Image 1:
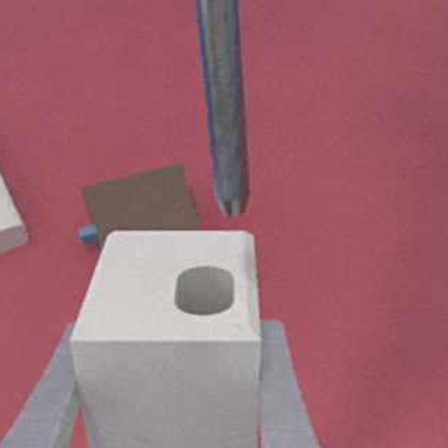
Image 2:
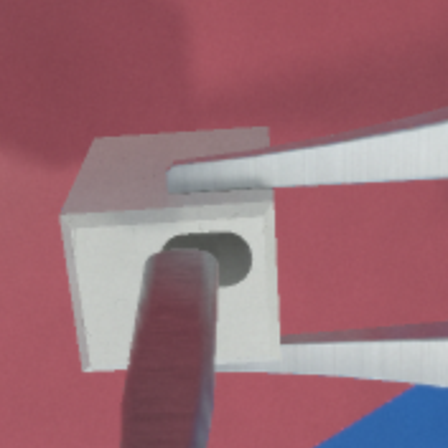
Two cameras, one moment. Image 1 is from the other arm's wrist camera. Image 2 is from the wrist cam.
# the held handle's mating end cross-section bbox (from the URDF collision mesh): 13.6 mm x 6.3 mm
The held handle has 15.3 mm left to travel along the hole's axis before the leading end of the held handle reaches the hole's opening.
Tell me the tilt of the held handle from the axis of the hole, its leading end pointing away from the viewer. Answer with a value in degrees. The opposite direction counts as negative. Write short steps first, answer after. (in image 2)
If it were straight, the held handle would be seen about 19° from end-on
It's seen about 23° from end-on
Its tail end leans 23 - 19 = 4° away from the viewer, so its leading end points toward the viewer
So: -4
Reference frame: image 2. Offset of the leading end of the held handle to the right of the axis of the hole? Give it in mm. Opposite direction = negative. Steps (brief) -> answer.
Leading end at (182, 259), hole at (205, 260)
Gap along the axis ≈ 15.3 mm
Pushed straight in, it lands at (186, 233)
Its miss has a component of 22.6 px to the left
Scale that way ≈ 5.1 px/mm
Offset = 22.6 / 5.1 = 4.4 mm
So: -4.4
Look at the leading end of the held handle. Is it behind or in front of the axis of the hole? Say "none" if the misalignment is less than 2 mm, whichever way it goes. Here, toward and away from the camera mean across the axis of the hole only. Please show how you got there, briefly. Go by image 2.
Image 2: leading end at (182, 259), hole at (205, 260)
Image 1: leading end at (234, 207), hole at (204, 289)
Let g be the gap along the axis, d the offset away from image 2's camera, and s the offset to the right in image 2
s ≈ -4.4 mm
In image 2 it looks 0.2 mm out along the axis: 0.32 g + 0.95 d + 0.03 s = 0.2
In image 1 it looks 14.8 mm out along the axis: 0.86 g + 0.12 d - 0.49 s = 14.8
Solving: g = 15.4 mm, d = -4.8 mm
So: in front
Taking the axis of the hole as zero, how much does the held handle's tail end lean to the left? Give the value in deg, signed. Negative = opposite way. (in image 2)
-1
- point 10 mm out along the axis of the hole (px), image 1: (203, 241)
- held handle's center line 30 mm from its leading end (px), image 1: (219, 25)
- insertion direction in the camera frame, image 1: [0.00, 0.82, 0.57]
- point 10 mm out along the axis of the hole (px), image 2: (204, 277)
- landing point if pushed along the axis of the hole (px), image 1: (234, 280)
